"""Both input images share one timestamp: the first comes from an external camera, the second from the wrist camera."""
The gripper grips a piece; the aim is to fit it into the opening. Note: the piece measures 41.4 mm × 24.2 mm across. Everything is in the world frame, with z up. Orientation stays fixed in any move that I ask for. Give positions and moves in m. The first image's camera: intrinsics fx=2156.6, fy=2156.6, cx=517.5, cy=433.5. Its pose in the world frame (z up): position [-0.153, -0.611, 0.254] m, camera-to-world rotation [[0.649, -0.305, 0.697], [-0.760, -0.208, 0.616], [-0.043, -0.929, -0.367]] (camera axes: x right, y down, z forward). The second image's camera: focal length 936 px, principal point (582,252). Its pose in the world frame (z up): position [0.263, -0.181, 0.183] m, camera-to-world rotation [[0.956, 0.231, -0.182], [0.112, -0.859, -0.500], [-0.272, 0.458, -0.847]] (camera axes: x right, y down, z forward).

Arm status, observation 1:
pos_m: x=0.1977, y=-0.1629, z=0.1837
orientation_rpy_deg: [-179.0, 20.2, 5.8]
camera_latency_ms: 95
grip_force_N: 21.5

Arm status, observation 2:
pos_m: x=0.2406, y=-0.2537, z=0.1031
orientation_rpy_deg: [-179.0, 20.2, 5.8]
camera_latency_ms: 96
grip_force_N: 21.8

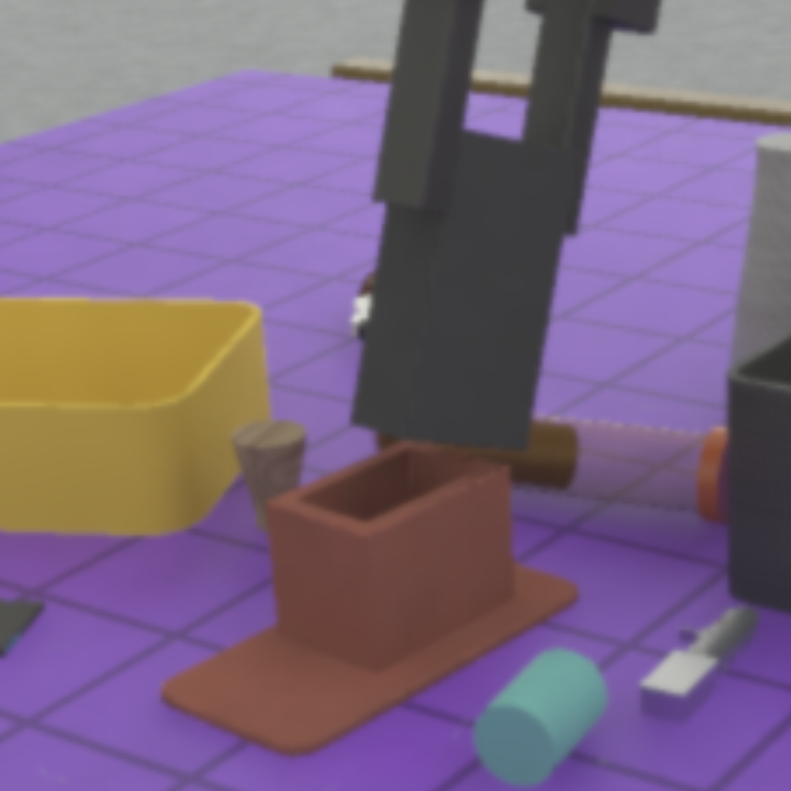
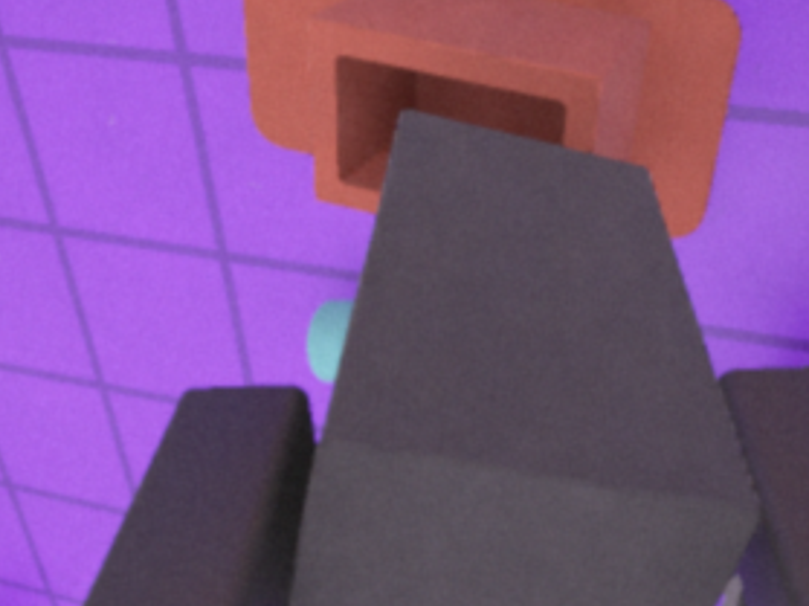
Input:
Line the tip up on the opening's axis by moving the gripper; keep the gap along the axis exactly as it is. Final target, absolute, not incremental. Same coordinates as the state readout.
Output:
x=0.2250, y=-0.2500, z=0.1031

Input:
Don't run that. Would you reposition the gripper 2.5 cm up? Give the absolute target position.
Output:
x=0.2406, y=-0.2537, z=0.1281
